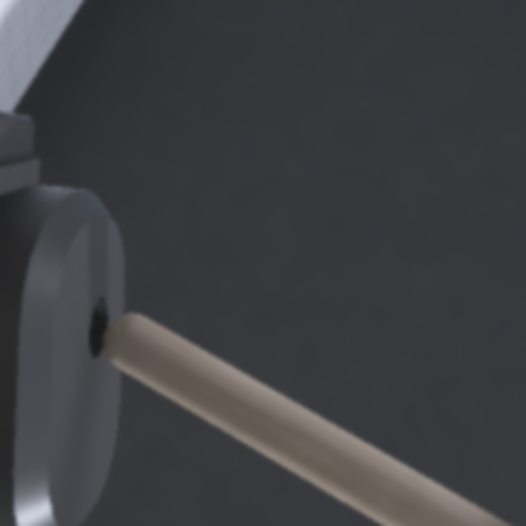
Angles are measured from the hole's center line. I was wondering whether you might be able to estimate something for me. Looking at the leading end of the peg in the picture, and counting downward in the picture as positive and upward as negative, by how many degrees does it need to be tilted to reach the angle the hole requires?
+21°
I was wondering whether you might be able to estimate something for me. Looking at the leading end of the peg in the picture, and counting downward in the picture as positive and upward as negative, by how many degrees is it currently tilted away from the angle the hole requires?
-21°
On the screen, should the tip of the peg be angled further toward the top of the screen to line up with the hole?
No
